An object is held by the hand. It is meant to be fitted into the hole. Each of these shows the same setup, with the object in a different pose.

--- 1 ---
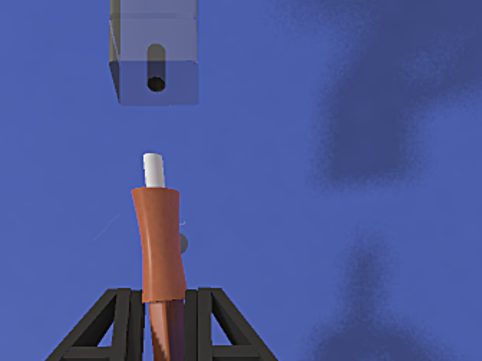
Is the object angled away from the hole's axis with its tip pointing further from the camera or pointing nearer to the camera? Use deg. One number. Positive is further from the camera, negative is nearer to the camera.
-9.3

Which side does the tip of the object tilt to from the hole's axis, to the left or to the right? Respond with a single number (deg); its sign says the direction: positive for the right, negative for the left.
-5.8

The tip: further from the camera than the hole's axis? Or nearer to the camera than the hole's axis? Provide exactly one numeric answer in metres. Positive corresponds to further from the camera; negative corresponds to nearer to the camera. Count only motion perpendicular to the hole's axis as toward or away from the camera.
-0.0017

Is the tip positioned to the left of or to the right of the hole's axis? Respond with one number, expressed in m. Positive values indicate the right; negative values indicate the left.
-0.0004

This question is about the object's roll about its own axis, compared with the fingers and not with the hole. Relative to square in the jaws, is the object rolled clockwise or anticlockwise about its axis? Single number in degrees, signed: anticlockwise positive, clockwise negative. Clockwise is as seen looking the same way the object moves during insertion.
18.7
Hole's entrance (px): [156, 84]
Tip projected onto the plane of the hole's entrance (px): [153, 79]
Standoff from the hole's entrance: 0.0110 m

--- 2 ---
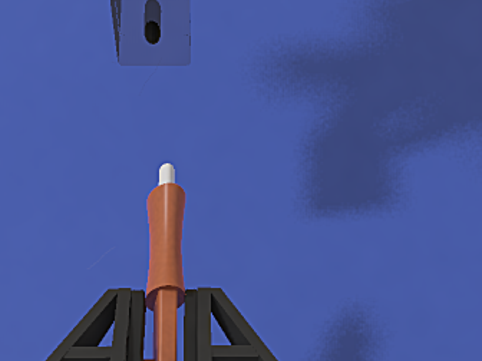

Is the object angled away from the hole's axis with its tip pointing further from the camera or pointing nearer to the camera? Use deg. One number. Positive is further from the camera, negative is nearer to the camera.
-8.3

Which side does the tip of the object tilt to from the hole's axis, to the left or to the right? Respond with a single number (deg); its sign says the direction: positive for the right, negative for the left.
-0.1

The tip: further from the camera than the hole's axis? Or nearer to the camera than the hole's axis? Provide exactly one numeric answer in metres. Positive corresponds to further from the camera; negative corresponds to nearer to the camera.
0.0025

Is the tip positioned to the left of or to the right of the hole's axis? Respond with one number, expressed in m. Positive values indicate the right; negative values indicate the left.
0.0024

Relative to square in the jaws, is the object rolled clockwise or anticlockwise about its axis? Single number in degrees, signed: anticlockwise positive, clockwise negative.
-9.5
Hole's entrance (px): [152, 32]
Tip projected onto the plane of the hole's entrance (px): [167, 45]
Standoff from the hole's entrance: 0.0243 m

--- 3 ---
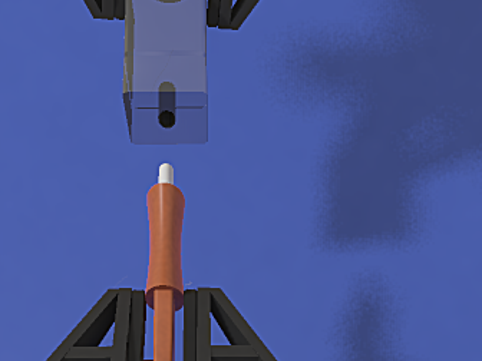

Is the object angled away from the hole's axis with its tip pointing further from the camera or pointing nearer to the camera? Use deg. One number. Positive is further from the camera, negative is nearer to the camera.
0.0

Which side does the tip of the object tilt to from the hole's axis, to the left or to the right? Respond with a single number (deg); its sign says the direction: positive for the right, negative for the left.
0.0

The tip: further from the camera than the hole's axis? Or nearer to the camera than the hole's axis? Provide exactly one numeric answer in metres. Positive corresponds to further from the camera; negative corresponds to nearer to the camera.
0.0000

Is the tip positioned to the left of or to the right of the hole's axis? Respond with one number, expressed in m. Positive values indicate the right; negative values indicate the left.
0.0000

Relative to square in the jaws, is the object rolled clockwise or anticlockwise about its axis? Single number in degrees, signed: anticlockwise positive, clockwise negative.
0.0
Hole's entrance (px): [166, 119]
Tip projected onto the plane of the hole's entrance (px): [166, 119]
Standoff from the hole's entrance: 0.0084 m

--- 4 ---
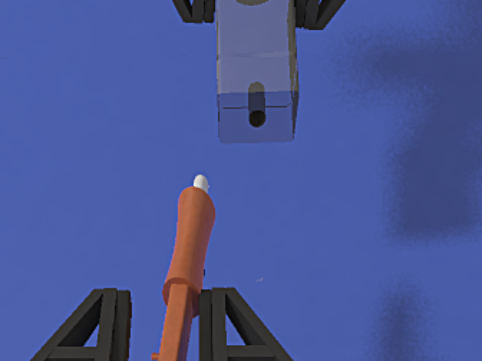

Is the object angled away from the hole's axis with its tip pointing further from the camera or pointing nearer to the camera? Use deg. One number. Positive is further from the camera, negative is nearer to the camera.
10.2

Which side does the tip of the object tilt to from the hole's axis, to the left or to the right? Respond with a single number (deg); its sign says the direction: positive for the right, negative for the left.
7.3

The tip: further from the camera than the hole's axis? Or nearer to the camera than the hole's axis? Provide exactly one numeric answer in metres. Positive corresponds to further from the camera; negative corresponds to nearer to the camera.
0.0000

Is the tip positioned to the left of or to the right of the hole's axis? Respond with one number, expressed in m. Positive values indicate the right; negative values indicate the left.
-0.0084

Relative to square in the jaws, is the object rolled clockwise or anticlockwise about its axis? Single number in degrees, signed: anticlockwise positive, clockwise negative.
3.6
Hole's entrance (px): [257, 118]
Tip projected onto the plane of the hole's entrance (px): [201, 120]
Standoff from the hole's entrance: 0.0107 m

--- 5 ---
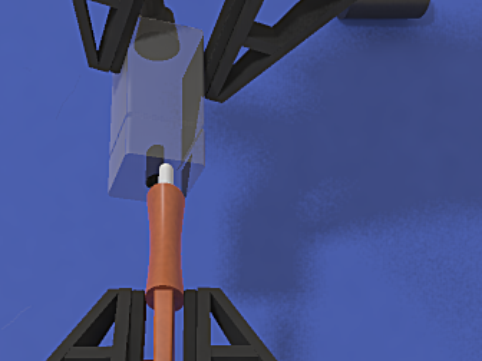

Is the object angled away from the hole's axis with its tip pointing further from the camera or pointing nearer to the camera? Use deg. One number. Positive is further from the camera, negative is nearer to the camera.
0.0

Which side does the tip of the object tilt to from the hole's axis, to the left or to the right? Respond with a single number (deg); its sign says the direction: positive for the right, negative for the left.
0.0

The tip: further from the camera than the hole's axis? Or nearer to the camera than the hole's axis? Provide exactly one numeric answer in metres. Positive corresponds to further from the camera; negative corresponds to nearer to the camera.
-0.0051

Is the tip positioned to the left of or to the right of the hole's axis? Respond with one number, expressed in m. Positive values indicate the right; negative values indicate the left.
0.0016

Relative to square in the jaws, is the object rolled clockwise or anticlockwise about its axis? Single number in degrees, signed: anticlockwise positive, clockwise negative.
0.0
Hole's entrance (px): [154, 181]
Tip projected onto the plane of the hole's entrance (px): [166, 164]
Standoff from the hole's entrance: 0.0010 m

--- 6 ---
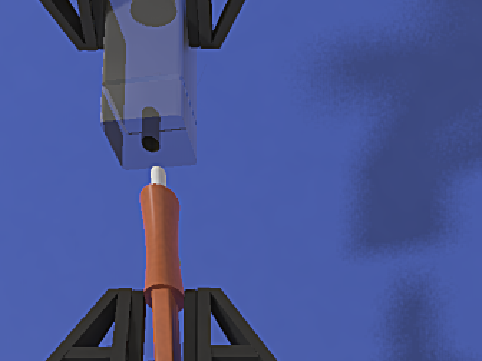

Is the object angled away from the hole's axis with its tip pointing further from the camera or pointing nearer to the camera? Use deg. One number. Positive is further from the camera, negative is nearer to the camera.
2.0

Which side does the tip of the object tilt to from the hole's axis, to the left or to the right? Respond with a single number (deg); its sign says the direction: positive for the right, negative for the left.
-3.5

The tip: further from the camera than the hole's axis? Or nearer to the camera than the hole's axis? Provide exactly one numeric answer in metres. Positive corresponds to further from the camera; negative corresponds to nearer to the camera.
-0.0012

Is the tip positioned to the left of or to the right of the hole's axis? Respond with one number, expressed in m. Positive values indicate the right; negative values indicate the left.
0.0012

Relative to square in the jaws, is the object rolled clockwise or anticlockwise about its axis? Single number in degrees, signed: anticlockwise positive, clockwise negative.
7.0
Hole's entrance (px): [150, 144]
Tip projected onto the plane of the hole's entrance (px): [159, 140]
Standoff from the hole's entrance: 0.0054 m

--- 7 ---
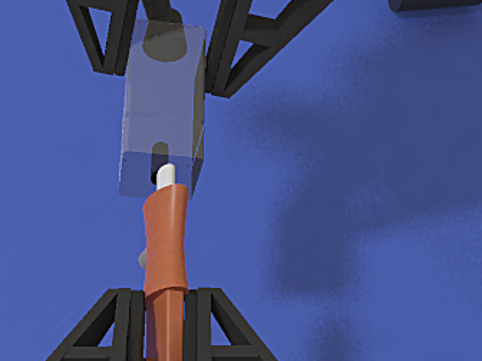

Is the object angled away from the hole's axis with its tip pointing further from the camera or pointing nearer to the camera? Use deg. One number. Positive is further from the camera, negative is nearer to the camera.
-0.8

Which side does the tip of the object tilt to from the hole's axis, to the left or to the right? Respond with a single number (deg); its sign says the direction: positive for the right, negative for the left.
-1.5

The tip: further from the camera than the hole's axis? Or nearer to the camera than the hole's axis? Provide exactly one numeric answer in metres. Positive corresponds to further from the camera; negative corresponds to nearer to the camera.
-0.0071

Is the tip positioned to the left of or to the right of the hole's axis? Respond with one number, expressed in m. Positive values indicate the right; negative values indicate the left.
0.0010

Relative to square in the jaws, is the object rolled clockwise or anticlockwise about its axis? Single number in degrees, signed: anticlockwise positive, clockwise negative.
-25.1
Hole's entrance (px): [159, 178]
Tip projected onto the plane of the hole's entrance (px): [166, 154]
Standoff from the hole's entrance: 0.0027 m
